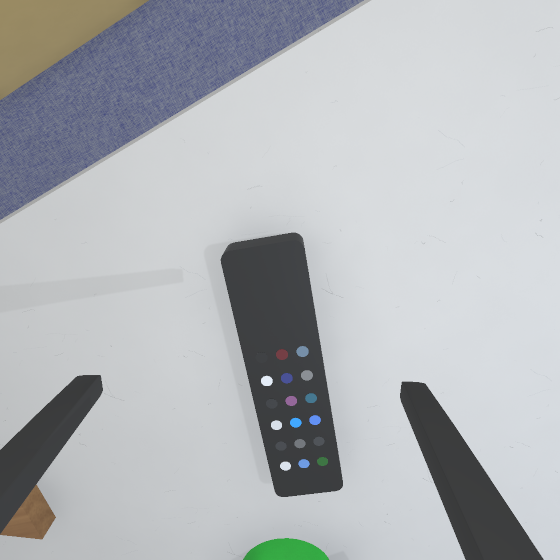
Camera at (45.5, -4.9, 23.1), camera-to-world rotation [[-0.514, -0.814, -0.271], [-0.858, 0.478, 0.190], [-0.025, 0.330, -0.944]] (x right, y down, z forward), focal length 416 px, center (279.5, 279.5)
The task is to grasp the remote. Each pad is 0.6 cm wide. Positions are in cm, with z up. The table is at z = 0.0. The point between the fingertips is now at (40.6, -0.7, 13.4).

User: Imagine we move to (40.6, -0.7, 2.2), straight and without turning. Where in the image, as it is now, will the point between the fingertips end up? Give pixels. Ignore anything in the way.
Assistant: (270, 264)

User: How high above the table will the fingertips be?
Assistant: 2.2 cm

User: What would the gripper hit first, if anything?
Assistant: Nothing
